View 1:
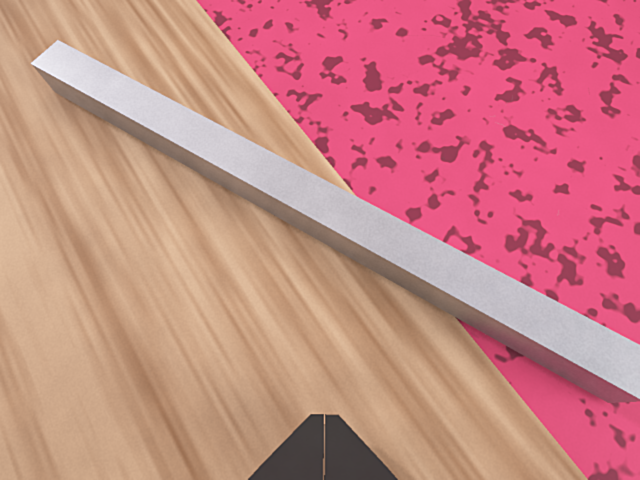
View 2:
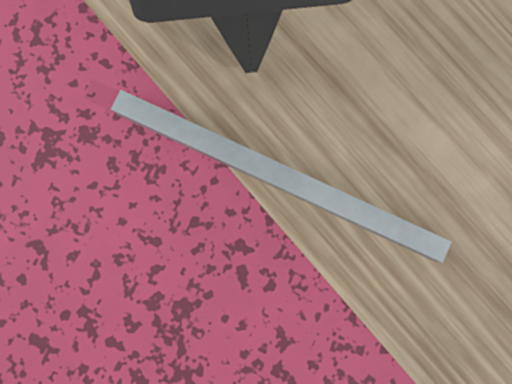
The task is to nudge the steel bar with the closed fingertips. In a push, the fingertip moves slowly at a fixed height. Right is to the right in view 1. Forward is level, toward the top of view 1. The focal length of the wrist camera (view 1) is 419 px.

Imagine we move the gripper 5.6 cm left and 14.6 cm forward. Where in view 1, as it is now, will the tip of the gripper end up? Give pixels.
[202, 79]

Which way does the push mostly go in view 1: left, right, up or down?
up

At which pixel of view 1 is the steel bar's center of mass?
[295, 197]

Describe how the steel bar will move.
It slides, and turns clockwise by about 15° (seen from above).
